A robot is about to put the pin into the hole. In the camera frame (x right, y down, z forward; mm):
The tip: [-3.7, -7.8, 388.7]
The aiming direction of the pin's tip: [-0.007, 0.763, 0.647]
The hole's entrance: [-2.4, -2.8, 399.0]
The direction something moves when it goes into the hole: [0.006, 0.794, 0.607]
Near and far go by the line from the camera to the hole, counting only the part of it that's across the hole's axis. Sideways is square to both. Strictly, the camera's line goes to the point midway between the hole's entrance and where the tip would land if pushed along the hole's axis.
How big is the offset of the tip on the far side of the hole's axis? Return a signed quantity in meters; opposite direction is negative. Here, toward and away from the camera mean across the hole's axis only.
-0.0052
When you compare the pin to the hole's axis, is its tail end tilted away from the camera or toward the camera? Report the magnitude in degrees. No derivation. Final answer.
toward, 3°
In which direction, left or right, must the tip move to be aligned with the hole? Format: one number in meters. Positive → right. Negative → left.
0.0013
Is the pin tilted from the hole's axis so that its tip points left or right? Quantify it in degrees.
left, 1°
